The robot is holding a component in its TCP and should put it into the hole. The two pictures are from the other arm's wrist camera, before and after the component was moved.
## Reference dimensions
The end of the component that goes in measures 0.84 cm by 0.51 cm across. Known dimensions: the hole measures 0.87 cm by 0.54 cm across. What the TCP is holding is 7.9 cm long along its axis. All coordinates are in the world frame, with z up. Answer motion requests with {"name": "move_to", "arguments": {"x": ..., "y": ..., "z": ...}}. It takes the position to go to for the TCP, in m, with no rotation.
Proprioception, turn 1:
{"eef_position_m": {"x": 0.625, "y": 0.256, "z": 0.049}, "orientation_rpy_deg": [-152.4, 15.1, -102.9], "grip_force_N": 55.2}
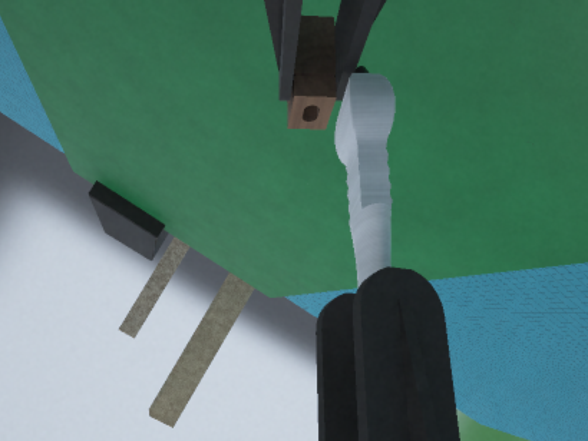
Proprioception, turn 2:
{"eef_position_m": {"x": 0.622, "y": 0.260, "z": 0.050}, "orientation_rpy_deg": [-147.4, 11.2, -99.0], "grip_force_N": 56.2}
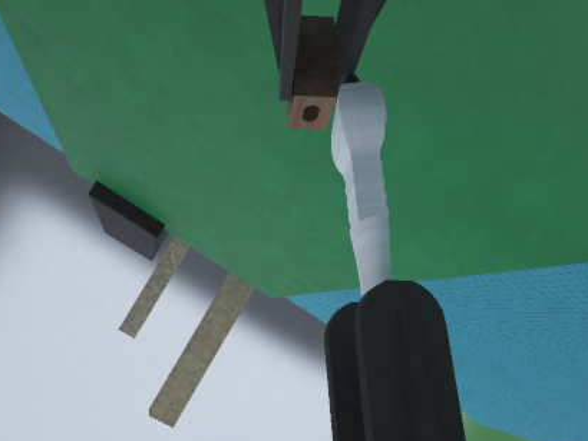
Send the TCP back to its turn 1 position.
{"name": "move_to", "arguments": {"x": 0.625, "y": 0.256, "z": 0.049}}
